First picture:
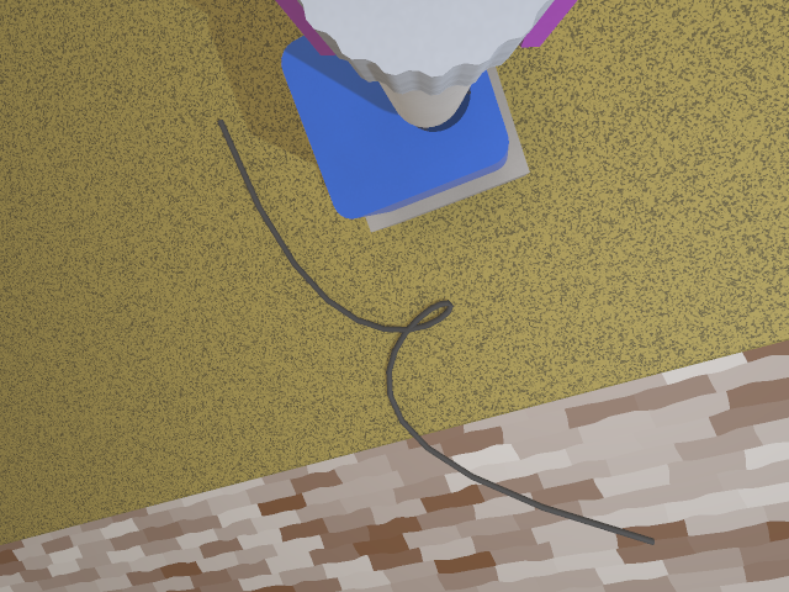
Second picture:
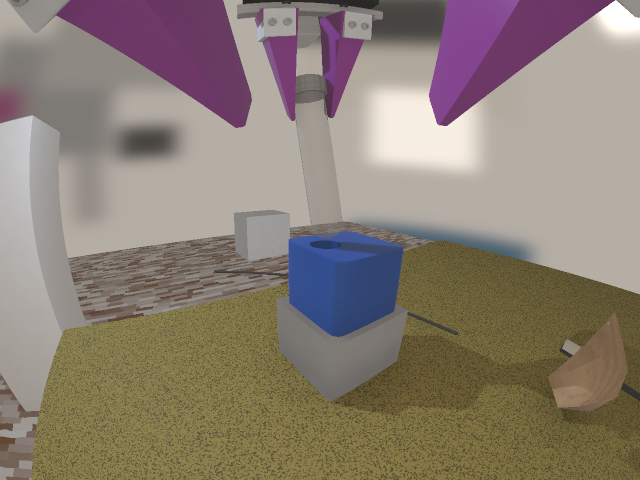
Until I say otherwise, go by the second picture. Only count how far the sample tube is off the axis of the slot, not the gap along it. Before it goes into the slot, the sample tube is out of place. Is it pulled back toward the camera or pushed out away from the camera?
Pushed out
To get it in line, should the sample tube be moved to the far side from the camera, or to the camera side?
To the camera side, 0.9 mm.
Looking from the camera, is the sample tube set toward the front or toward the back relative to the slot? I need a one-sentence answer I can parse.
It is set toward the back.
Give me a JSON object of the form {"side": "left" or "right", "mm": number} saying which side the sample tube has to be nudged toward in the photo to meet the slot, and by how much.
{"side": "left", "mm": 1.8}
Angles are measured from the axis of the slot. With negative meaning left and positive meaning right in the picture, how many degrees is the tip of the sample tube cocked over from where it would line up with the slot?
10°
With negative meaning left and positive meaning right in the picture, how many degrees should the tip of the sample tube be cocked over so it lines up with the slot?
-10°
